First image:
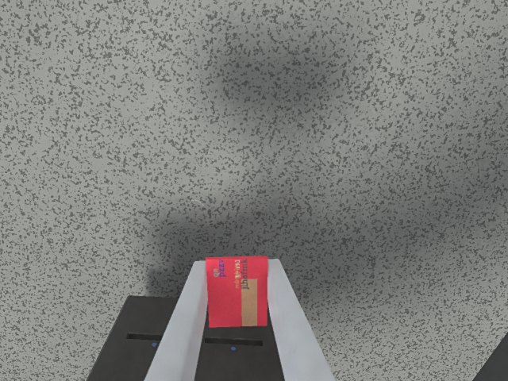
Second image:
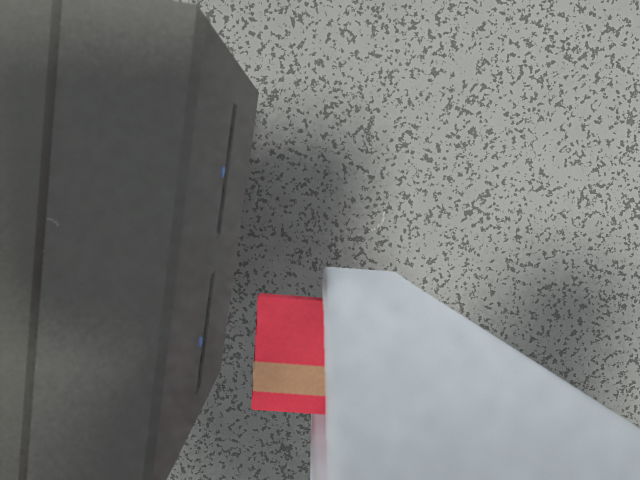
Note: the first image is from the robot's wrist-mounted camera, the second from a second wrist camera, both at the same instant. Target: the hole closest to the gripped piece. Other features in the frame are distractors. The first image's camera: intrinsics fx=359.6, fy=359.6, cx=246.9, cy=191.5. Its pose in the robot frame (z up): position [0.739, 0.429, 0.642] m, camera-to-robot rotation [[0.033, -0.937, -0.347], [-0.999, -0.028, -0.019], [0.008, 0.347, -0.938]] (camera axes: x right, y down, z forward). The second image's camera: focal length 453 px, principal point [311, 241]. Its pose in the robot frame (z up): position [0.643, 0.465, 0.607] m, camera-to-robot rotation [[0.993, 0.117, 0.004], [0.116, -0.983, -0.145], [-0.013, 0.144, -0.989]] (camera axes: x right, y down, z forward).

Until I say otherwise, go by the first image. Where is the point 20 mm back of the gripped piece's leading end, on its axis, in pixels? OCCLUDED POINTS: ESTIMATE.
[237, 284]

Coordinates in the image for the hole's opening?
[233, 341]

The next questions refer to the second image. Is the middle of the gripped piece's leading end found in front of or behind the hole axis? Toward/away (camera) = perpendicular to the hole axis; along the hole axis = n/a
in front

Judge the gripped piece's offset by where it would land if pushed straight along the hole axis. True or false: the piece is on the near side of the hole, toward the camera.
True

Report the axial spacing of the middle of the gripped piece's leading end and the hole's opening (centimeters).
1.08

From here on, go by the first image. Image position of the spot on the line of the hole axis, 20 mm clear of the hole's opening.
[236, 302]

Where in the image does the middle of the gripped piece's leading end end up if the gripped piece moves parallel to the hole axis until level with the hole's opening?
[236, 345]

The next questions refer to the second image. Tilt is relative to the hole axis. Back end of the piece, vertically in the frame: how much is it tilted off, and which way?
5°, up

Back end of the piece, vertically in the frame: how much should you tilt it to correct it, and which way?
5°, down

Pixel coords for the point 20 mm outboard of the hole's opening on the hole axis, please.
[301, 348]

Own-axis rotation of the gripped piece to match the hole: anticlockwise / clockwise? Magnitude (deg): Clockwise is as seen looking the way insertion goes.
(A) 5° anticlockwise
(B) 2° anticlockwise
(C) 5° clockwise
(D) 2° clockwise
D

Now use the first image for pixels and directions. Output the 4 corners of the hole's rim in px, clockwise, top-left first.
[205, 336], [262, 339], [262, 345], [204, 342]

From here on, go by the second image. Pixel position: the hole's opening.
[205, 333]

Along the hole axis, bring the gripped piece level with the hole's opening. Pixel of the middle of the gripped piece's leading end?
[201, 343]

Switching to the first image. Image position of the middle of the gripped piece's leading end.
[238, 325]

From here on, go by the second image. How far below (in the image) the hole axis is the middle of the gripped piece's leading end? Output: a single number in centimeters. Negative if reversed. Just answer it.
0.22

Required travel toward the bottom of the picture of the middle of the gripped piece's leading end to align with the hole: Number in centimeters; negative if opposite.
-0.22

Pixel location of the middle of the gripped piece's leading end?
[254, 351]
